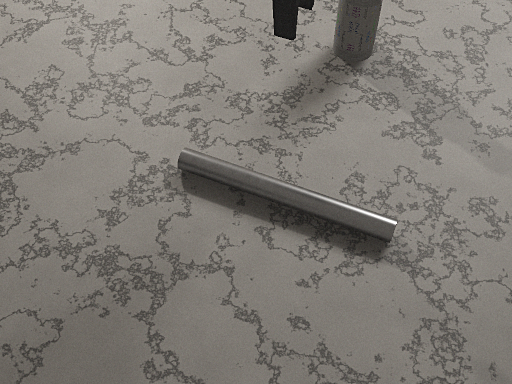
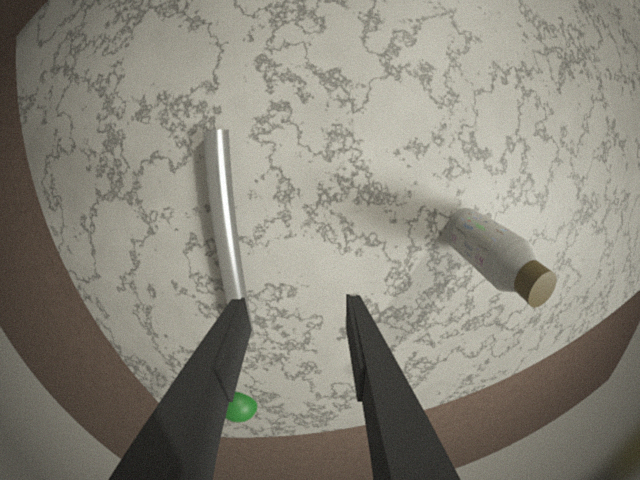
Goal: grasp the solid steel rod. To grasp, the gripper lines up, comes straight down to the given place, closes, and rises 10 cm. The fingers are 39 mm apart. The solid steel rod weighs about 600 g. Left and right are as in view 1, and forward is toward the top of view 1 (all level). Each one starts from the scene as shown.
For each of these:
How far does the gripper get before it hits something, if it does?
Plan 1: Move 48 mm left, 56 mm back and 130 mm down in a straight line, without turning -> All the way
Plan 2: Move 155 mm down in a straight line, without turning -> About 144 mm
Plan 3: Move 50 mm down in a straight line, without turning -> All the way
